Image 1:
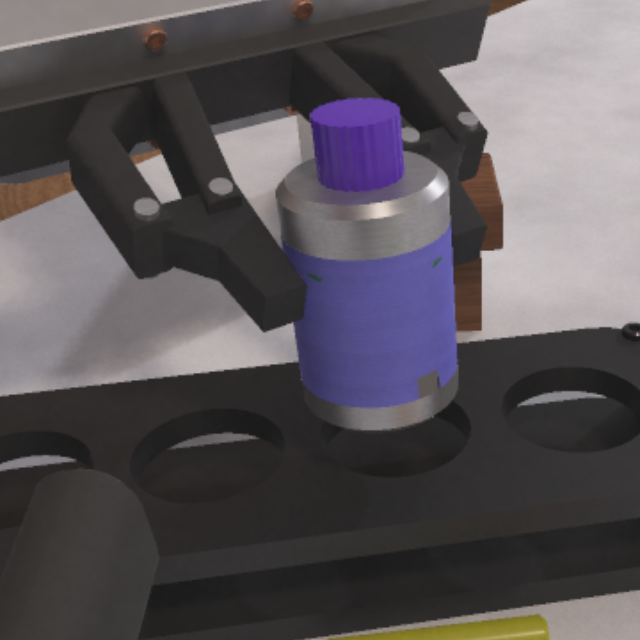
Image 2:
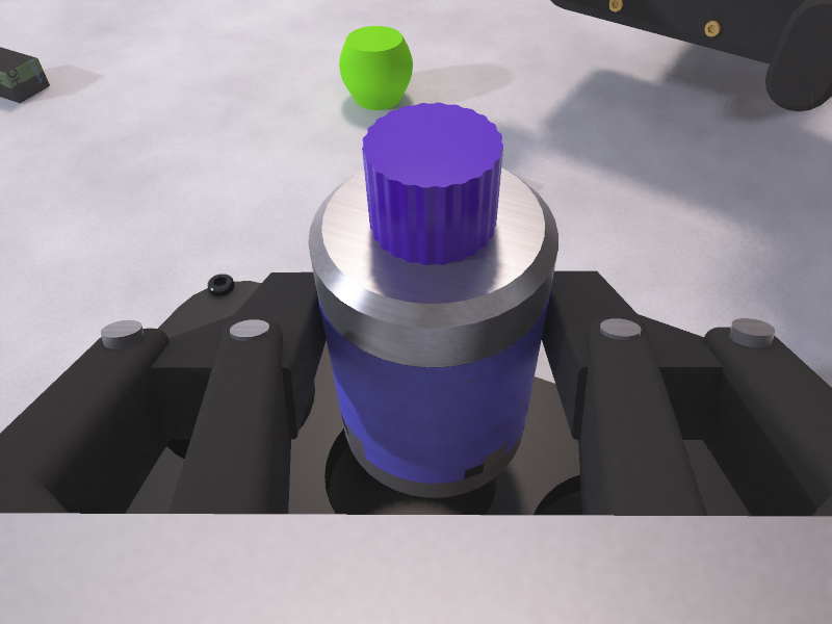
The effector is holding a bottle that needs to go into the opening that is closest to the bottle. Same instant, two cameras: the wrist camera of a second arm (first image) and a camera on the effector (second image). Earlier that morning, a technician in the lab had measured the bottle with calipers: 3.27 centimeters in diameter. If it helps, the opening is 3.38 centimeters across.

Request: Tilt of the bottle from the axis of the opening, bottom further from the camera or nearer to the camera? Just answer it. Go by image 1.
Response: nearer
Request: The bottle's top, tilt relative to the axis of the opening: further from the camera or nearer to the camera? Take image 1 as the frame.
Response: further
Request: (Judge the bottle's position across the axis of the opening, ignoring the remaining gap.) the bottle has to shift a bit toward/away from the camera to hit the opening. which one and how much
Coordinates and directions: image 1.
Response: away, 4.7 mm
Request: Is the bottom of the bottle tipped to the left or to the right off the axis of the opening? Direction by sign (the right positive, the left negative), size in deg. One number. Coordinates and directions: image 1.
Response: 1
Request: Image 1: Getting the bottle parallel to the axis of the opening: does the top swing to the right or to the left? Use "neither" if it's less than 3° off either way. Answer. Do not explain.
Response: neither
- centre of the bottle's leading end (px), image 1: [381, 394]
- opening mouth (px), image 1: [395, 429]
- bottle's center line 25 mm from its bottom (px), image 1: [371, 289]
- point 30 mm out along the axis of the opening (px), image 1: [387, 314]
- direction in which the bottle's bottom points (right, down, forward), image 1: [0.05, 0.83, 0.56]
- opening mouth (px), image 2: [411, 469]
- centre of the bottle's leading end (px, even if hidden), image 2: [433, 419]
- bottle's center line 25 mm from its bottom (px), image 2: [433, 335]
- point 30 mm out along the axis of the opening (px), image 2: [407, 375]
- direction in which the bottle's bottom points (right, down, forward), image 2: [0.02, 0.65, 0.76]
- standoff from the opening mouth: 13.1 mm
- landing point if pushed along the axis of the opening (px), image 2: [433, 456]
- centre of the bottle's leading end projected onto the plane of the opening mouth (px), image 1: [385, 443]
